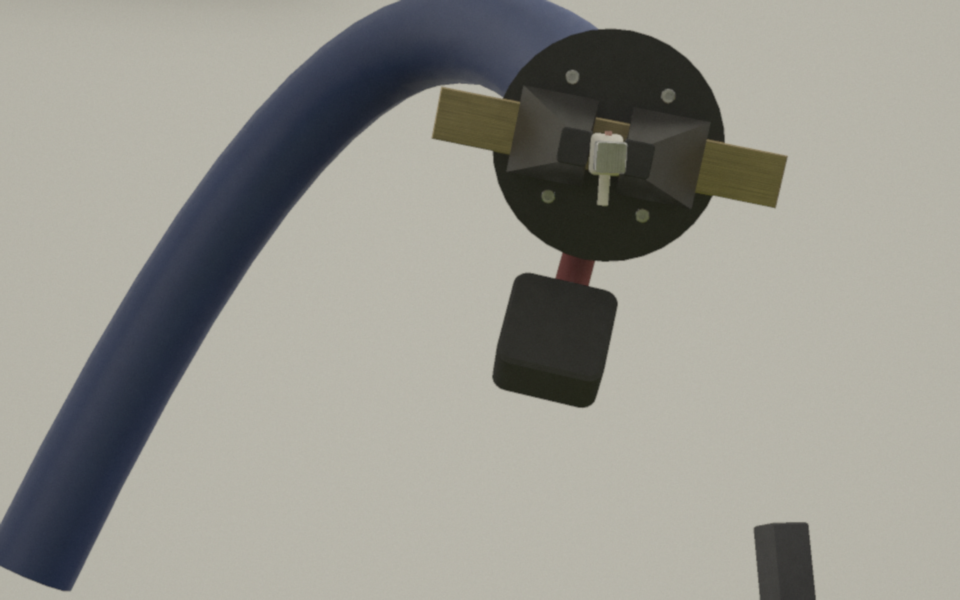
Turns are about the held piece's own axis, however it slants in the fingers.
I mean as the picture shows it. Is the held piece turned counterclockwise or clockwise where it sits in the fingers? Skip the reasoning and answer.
counterclockwise

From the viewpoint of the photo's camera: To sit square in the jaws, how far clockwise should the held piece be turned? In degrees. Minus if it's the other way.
8

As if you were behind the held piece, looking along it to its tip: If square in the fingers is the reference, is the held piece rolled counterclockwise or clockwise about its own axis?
clockwise

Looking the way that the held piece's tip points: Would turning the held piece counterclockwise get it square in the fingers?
yes
